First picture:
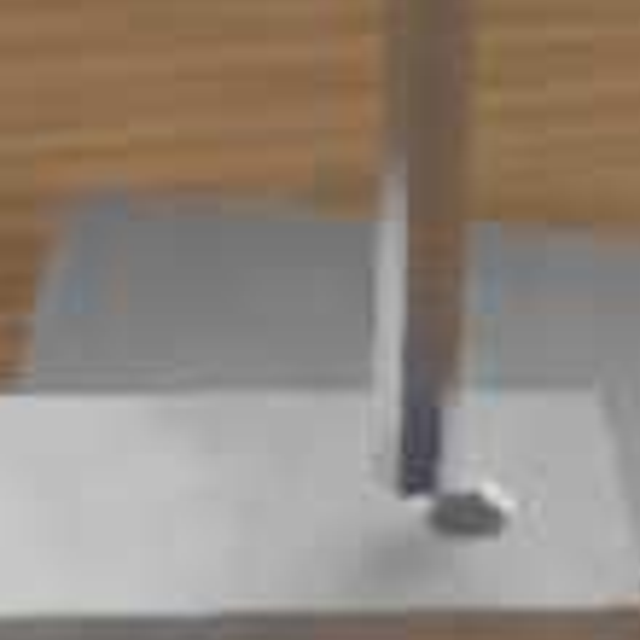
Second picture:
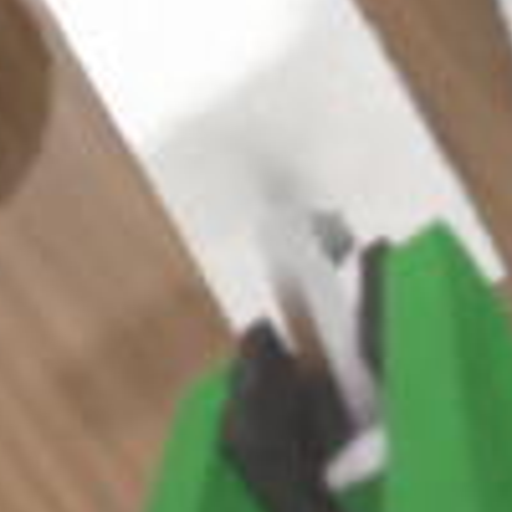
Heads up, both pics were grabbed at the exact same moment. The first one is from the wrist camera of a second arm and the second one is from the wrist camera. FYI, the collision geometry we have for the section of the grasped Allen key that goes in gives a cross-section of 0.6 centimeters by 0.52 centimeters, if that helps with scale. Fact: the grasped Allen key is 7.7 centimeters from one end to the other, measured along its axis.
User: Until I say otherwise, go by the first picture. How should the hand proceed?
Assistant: Swing the grasped Allen key's rear end 2.0° to the right and 5.1° nearer to the camera, pivoting on its leading end. Shift the grasped Allen key 3.9 mm to the right and 2.5 mm further from the camera. Then push it straight in.
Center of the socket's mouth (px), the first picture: (465, 509)
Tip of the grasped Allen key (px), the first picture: (414, 482)
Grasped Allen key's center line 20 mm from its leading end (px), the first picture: (422, 232)
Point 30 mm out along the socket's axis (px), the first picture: (497, 154)
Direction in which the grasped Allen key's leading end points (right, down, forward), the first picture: [-0.03, 0.80, 0.60]
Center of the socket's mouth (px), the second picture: (321, 245)
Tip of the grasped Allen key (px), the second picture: (284, 229)
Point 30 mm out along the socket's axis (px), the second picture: (333, 346)
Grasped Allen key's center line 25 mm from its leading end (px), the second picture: (309, 290)
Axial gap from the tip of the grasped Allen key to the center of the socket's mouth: 4.0 mm
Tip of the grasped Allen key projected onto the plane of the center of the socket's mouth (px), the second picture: (284, 218)
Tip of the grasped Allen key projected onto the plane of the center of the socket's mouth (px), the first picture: (410, 525)

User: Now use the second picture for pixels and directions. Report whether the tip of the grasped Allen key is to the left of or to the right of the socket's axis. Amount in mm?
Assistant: 3.5 mm left

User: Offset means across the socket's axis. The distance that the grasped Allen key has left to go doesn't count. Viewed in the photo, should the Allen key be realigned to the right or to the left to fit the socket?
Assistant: Right
